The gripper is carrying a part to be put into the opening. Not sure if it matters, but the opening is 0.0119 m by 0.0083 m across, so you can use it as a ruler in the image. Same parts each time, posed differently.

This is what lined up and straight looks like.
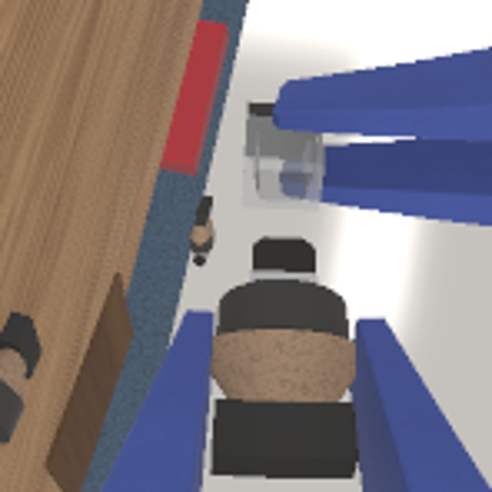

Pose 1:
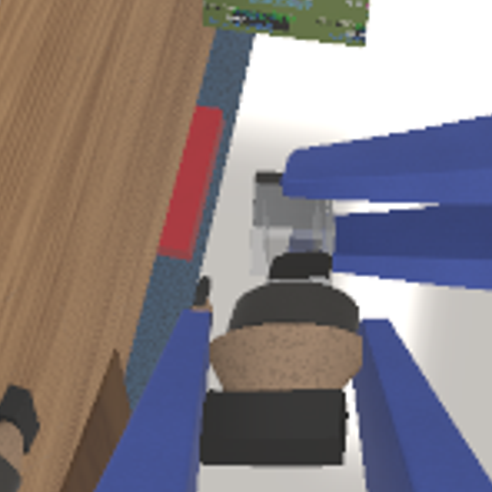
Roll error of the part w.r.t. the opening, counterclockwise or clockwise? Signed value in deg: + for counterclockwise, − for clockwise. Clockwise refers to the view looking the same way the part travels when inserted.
12.7
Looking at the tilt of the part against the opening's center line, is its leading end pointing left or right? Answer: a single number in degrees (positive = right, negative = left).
8.0
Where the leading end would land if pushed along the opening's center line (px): [304, 235]

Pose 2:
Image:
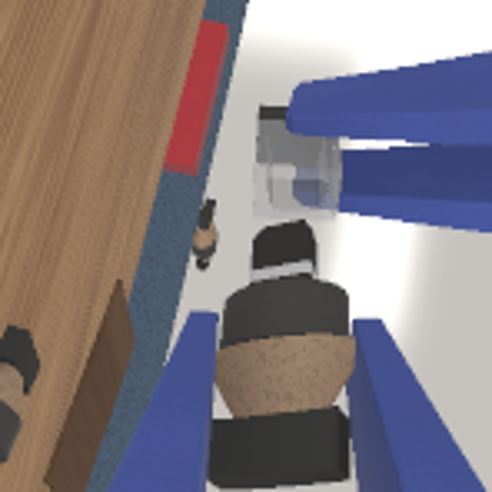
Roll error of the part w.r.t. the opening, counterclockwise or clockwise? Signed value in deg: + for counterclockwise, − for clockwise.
25.4
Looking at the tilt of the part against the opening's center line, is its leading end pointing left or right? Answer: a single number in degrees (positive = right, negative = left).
2.7
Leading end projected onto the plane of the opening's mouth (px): [288, 197]

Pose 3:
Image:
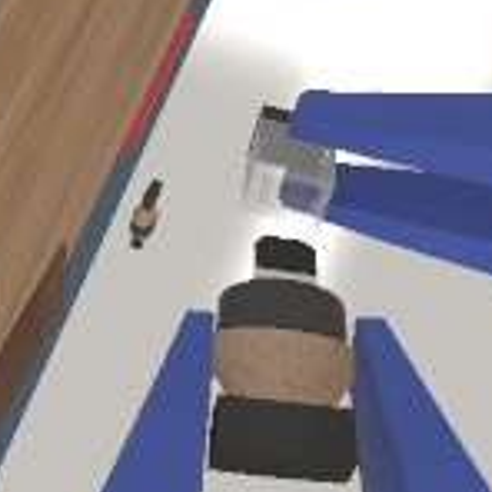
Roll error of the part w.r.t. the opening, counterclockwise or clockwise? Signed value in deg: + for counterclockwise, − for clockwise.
2.6
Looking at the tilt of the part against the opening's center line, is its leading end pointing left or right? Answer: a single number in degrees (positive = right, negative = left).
-2.4
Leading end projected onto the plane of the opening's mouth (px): [284, 202]

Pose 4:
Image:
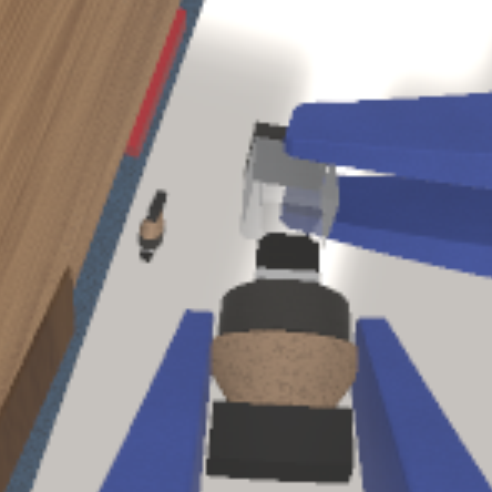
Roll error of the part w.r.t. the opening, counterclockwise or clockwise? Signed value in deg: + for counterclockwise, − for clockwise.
7.3
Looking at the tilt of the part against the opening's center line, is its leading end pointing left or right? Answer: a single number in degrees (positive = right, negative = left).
1.7
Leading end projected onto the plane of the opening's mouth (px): [287, 230]

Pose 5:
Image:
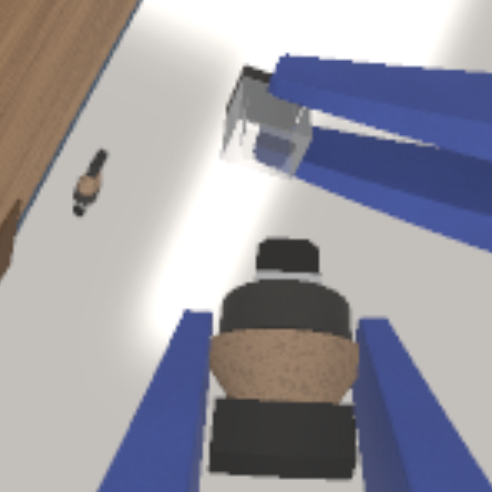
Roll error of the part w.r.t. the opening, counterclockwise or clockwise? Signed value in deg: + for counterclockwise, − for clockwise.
17.0
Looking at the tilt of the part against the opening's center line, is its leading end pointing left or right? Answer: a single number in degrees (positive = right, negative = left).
1.3
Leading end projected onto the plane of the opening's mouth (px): [286, 157]

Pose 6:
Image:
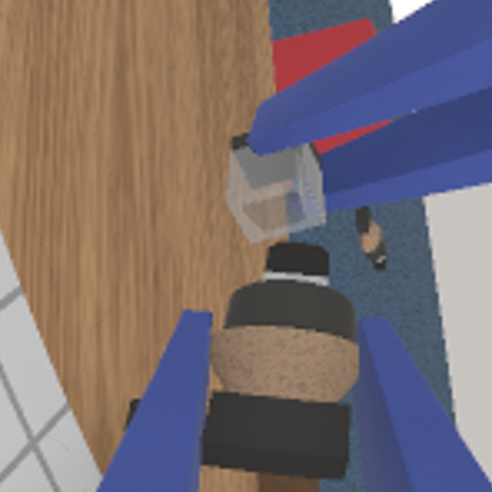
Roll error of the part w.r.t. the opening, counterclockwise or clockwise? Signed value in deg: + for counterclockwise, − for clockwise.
-24.9
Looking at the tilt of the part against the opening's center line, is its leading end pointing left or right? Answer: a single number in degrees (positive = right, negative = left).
5.2
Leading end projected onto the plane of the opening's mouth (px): [297, 215]

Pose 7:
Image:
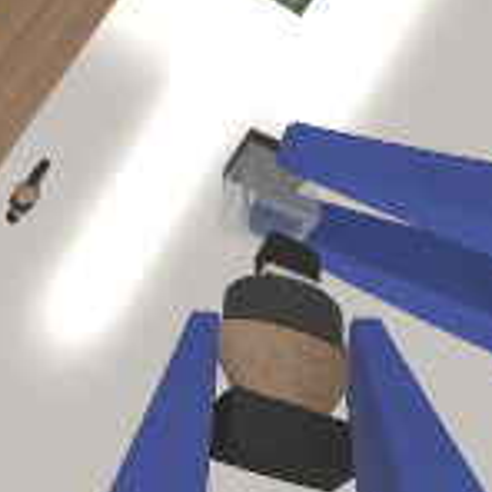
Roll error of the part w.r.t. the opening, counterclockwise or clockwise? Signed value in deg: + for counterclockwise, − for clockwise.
-2.1
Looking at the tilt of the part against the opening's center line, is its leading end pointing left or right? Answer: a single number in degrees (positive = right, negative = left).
1.3
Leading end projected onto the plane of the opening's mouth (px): [283, 208]
